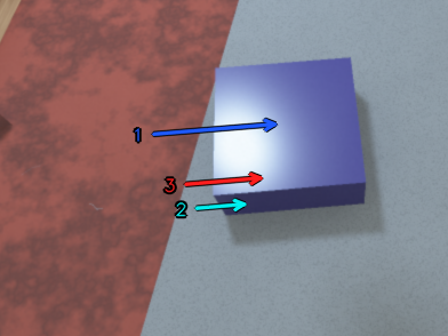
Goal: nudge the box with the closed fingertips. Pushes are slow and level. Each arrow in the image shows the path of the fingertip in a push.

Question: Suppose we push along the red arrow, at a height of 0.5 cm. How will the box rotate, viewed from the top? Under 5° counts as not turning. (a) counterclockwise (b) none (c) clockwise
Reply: a
